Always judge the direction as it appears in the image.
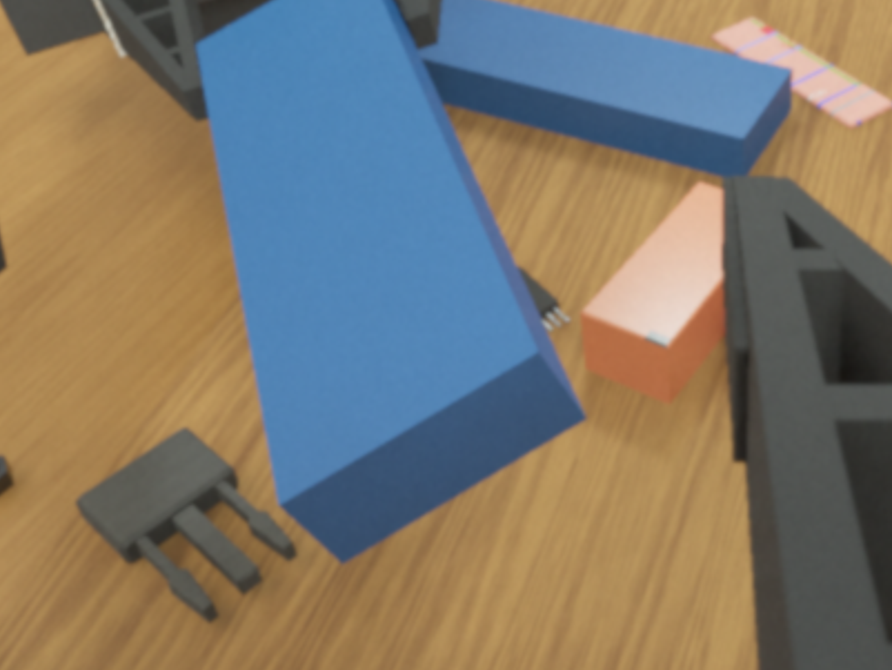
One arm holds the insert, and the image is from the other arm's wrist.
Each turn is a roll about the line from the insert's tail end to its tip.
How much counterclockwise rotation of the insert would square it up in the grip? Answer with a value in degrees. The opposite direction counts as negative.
-14
